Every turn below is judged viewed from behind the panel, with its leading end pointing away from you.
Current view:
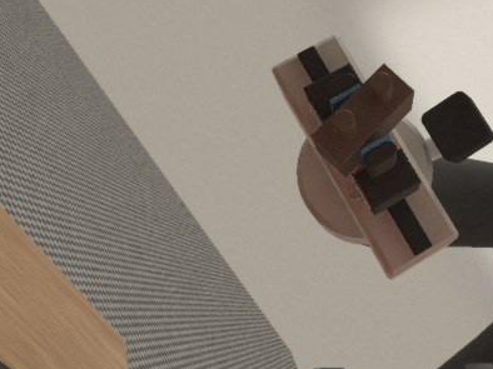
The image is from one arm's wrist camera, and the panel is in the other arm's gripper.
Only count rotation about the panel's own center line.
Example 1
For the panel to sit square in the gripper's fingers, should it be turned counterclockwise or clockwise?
Counterclockwise

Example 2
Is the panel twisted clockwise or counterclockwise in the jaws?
Clockwise
